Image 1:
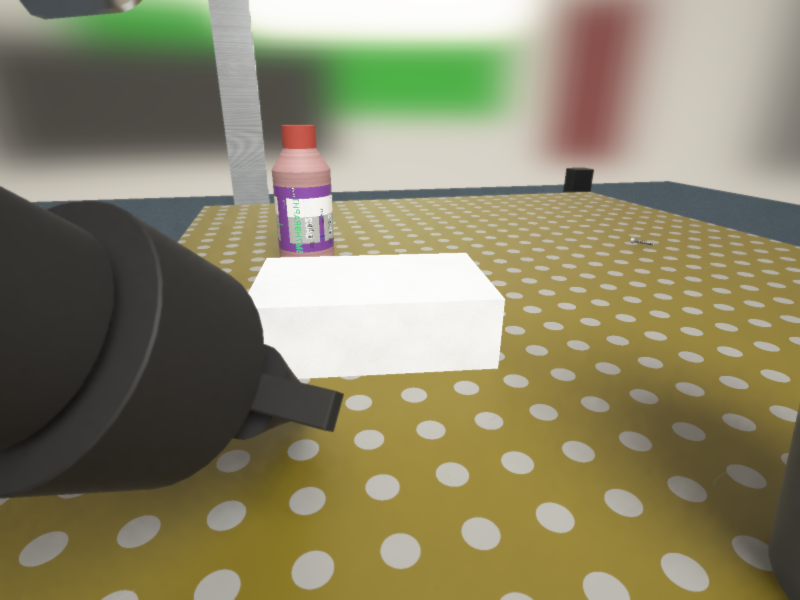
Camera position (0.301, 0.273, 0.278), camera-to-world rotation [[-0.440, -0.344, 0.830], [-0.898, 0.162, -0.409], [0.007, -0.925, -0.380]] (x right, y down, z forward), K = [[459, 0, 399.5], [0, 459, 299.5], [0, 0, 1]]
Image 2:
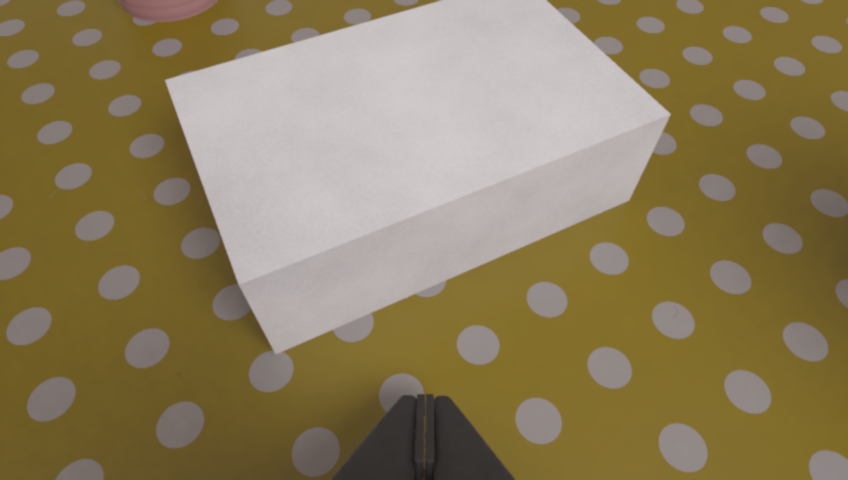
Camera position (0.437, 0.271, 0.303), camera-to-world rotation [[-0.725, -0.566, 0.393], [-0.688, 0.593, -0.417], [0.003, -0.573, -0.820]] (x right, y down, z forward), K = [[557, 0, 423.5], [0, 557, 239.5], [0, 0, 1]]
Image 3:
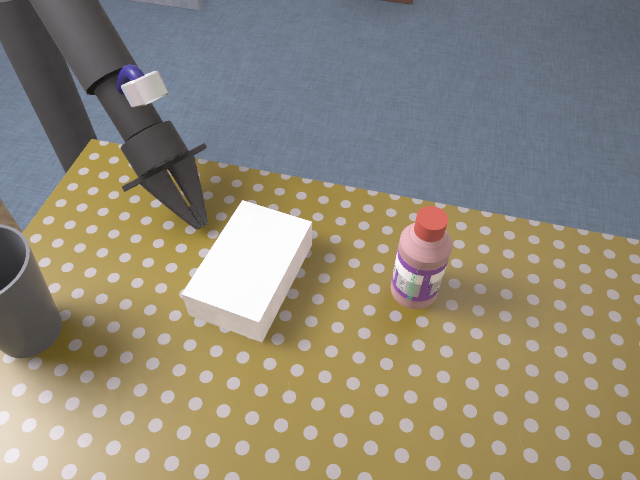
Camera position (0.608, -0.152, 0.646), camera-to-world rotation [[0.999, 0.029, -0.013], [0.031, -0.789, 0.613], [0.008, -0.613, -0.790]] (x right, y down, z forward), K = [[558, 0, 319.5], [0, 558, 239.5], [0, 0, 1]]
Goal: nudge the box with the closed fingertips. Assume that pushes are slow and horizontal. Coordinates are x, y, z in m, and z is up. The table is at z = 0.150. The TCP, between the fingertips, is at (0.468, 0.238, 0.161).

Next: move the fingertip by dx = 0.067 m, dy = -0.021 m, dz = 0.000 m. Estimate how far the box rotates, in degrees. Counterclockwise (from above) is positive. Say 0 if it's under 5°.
-21
